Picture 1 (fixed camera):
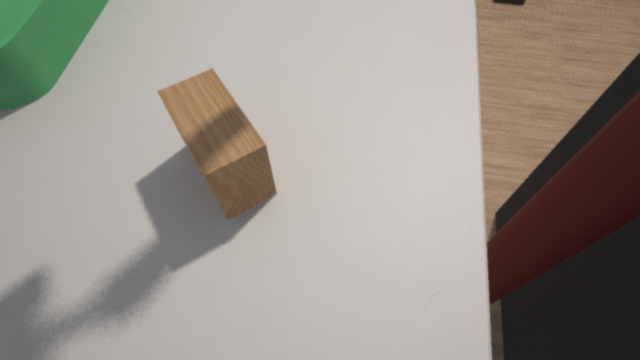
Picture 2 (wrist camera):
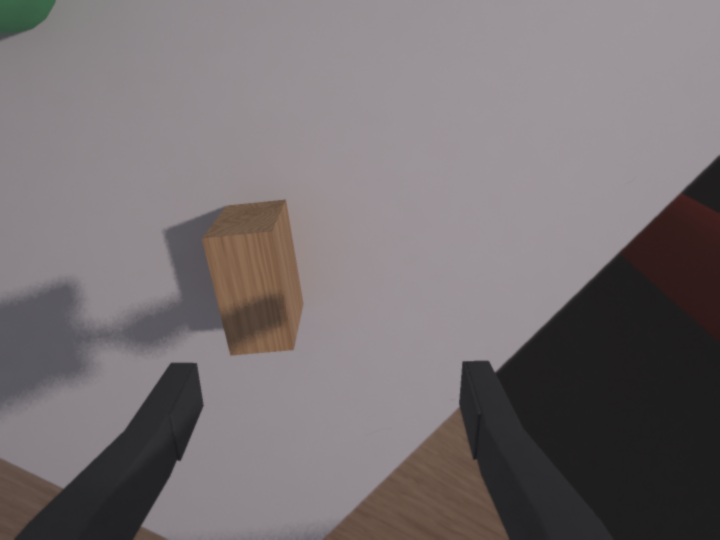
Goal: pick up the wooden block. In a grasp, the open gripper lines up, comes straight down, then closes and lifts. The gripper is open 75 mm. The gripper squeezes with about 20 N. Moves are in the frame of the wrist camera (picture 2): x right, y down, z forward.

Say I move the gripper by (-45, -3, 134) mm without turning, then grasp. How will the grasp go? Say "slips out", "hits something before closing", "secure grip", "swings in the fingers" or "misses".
secure grip

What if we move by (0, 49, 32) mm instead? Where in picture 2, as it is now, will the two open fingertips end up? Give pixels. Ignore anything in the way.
(227, 507) and (443, 506)

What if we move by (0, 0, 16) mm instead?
(215, 373) and (451, 372)

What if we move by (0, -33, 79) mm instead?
(253, 270) and (426, 269)
